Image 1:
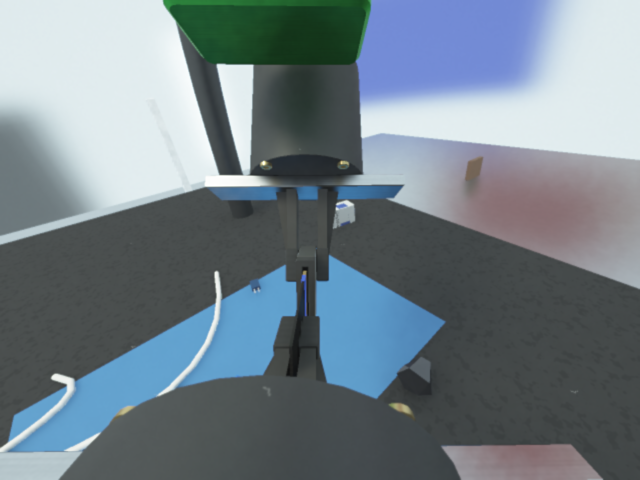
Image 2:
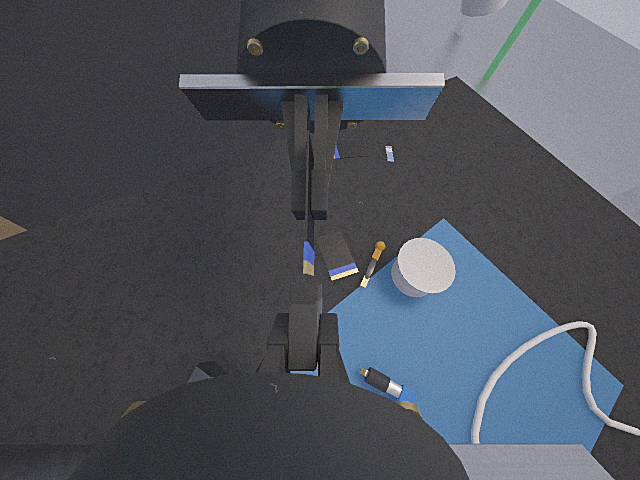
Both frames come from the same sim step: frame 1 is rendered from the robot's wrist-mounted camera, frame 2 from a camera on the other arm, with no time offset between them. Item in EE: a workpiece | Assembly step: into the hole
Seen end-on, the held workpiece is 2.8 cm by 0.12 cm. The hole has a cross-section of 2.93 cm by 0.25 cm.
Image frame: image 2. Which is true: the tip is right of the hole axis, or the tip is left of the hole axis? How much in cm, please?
0.00 cm
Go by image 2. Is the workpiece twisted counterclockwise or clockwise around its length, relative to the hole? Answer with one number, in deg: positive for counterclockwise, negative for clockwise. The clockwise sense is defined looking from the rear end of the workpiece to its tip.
0
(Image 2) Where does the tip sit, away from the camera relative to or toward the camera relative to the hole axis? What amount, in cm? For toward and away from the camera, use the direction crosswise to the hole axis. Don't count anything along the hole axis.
0.00 cm
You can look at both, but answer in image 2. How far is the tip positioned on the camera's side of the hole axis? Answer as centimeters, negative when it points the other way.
0.00
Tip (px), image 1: [305, 302]
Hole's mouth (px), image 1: [305, 298]
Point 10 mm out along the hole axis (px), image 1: [304, 310]
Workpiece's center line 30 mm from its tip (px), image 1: [298, 348]
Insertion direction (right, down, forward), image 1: [-0.02, -0.26, 0.97]
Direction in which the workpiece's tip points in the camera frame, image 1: [-0.02, -0.26, 0.97]
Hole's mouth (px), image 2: [309, 283]
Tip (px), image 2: [309, 275]
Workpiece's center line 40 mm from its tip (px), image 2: [311, 169]
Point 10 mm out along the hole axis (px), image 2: [309, 255]
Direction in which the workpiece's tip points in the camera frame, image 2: [-0.01, 0.99, -0.15]
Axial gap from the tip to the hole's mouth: 0.31 cm
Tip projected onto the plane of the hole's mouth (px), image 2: [309, 283]
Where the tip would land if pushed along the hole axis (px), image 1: [305, 298]
